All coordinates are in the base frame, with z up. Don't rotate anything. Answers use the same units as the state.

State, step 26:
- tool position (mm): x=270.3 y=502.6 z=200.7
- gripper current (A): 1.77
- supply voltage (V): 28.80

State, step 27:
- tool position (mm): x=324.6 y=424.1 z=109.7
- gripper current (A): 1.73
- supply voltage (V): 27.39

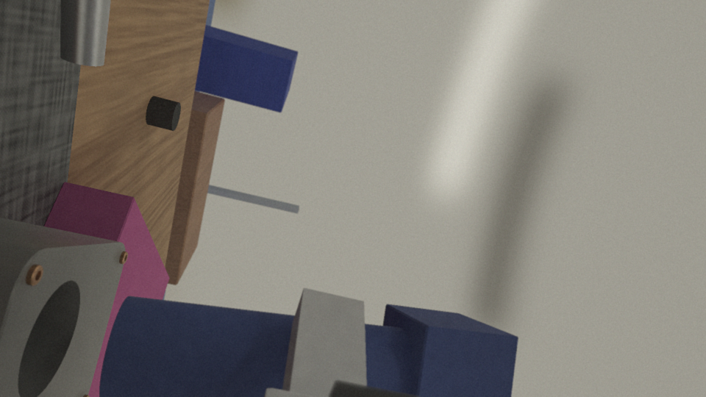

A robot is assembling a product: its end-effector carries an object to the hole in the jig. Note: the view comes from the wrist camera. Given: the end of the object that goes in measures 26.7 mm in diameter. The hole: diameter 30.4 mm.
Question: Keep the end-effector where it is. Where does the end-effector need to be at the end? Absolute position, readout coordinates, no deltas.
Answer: x=324.6 y=424.1 z=109.7

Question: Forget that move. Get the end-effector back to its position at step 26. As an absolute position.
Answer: x=270.3 y=502.6 z=200.7

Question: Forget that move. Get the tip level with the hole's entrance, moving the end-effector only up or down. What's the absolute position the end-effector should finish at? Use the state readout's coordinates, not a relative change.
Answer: x=324.6 y=424.1 z=93.1
